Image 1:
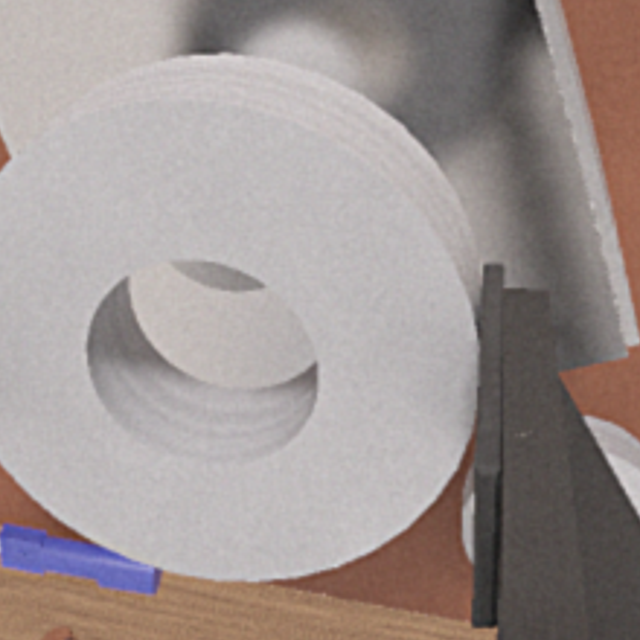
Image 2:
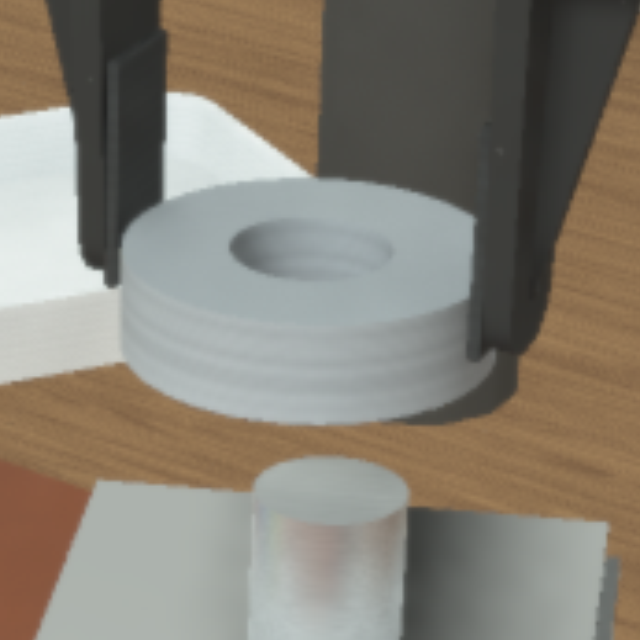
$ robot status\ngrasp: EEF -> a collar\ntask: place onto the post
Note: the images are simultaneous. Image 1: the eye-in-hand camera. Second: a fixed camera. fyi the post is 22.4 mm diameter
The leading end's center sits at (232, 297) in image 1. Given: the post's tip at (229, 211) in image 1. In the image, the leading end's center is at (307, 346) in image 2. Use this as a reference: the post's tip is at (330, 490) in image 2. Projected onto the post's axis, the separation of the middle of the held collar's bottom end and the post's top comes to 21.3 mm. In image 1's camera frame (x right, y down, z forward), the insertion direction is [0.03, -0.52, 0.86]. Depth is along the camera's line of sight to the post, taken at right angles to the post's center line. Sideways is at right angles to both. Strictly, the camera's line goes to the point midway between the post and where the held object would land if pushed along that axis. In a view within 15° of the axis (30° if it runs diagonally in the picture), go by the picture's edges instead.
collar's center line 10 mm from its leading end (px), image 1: (211, 343)
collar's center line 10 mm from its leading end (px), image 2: (309, 281)
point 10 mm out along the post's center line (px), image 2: (333, 427)
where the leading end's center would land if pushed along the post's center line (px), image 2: (301, 480)
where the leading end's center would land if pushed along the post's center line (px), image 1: (269, 218)
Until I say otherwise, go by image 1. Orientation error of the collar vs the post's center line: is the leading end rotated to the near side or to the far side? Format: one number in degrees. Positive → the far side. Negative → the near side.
0.0
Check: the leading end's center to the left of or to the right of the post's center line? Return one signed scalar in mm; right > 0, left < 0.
5
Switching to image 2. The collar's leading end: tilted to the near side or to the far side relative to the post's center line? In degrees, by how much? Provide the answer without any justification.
0.0°
